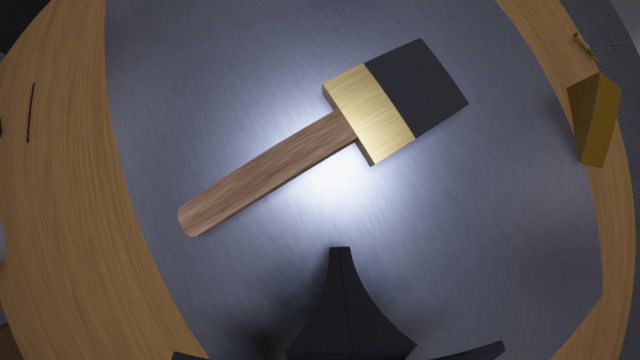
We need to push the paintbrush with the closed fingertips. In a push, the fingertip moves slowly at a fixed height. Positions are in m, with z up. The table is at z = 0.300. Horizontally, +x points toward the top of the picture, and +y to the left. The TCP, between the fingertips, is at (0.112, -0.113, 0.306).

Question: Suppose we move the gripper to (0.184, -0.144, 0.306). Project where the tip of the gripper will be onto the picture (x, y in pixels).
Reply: (393, 120)

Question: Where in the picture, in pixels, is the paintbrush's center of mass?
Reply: (350, 123)

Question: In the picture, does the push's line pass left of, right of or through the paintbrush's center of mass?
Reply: Right of it

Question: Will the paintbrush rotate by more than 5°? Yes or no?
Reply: Yes
